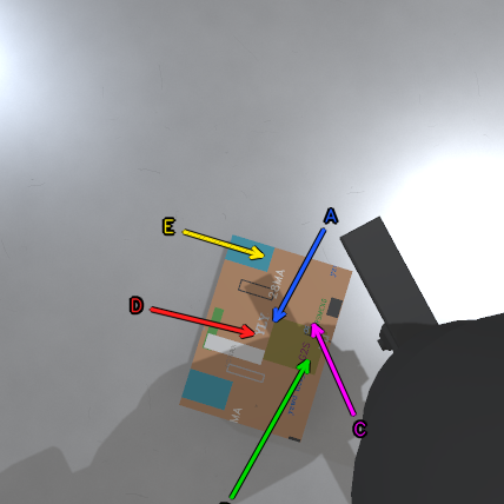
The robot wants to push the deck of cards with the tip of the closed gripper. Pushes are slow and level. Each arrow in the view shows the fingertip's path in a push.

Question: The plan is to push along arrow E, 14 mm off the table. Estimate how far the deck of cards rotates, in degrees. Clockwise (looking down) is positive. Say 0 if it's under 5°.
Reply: 23
